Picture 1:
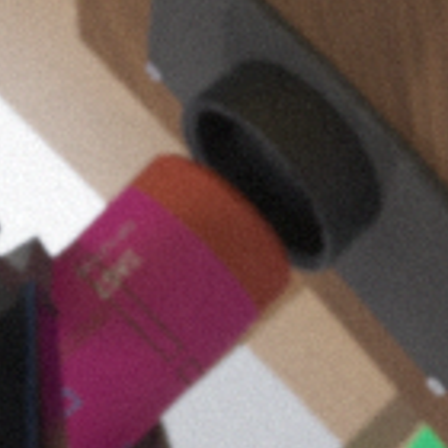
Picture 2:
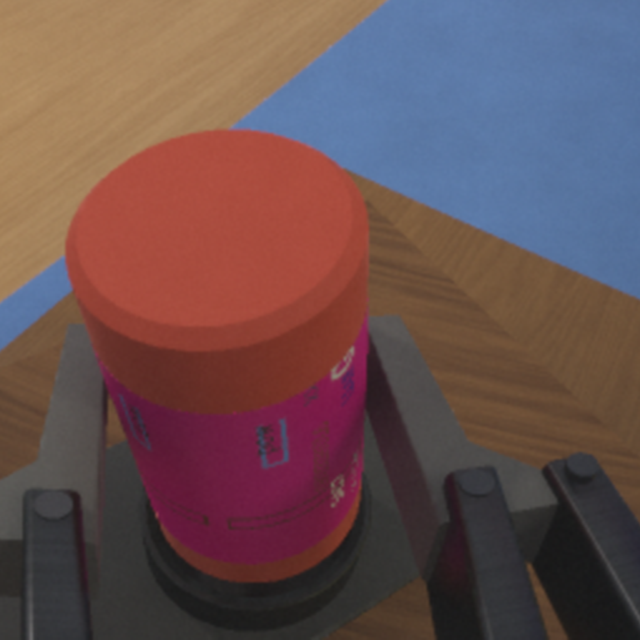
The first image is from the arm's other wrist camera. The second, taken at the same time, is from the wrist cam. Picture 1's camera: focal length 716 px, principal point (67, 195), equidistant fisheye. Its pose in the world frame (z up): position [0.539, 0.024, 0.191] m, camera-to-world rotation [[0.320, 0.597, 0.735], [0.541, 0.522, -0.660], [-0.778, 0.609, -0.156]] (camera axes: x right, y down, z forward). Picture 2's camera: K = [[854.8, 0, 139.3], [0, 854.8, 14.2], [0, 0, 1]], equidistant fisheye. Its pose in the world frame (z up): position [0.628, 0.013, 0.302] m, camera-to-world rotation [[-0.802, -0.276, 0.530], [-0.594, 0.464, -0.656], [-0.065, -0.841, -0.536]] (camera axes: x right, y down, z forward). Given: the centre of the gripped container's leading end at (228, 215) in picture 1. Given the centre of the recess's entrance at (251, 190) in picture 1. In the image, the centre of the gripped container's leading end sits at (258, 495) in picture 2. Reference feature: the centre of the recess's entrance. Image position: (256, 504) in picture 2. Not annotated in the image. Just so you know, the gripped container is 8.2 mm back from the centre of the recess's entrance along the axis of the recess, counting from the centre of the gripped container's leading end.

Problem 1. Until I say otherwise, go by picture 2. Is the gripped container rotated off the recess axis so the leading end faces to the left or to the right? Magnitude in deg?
Right, 6°
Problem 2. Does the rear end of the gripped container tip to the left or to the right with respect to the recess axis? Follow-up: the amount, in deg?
Left, 6°
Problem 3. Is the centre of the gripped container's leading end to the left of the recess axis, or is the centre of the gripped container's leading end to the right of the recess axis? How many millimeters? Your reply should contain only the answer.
Right, 0.2 mm
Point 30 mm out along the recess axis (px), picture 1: (147, 278)
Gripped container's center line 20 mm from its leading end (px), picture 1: (162, 282)
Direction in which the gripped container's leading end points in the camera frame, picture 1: [0.72, -0.69, 0.10]
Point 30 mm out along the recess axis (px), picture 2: (263, 435)
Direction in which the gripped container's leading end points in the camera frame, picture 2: [0.17, 0.85, 0.50]
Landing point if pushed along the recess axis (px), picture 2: (256, 512)
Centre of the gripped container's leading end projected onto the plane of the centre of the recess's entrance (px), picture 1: (255, 191)
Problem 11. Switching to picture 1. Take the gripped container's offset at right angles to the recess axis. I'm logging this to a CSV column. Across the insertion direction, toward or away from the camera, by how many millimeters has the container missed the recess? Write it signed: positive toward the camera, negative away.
1.8
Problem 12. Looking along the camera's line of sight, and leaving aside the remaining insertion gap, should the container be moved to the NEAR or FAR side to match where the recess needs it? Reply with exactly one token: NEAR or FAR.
FAR
